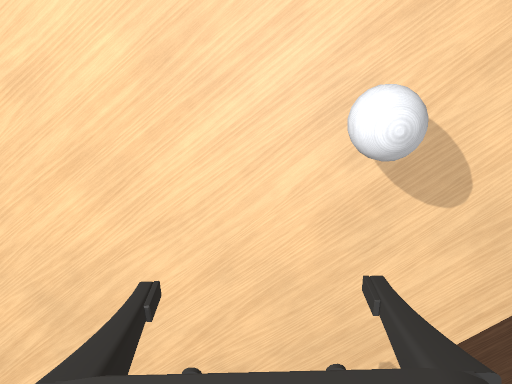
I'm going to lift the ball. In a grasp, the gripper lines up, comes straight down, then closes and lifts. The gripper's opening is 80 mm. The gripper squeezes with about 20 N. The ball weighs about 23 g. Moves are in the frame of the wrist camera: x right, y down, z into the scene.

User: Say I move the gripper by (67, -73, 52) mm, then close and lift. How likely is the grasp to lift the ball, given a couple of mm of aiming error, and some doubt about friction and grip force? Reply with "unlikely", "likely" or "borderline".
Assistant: likely

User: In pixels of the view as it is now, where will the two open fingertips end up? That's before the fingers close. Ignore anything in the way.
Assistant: (310, 127) and (459, 122)

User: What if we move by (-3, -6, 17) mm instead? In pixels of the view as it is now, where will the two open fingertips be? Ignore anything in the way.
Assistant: (163, 264) and (343, 260)

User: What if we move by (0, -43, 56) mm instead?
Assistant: (187, 182) and (332, 178)
